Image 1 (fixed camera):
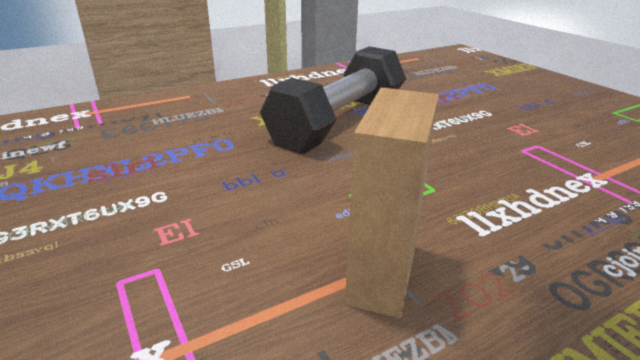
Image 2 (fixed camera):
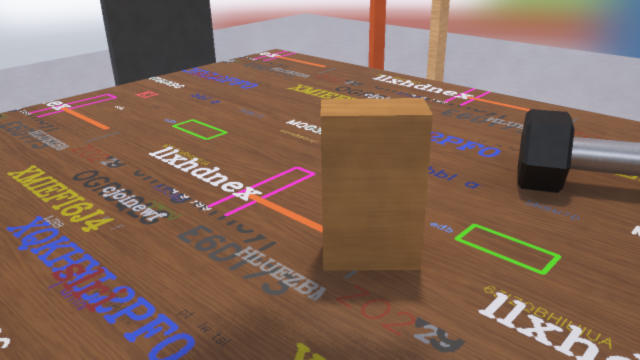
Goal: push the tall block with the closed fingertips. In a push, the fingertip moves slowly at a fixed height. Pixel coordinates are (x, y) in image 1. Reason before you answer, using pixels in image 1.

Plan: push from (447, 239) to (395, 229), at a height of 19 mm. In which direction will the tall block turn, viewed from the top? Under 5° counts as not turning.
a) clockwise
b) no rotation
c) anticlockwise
Center of mass: (390, 201)
Looking along the push, its line passes 17 mm right of the center of mass.
Pushing on the right turns it counterclockwise.
Answer: c
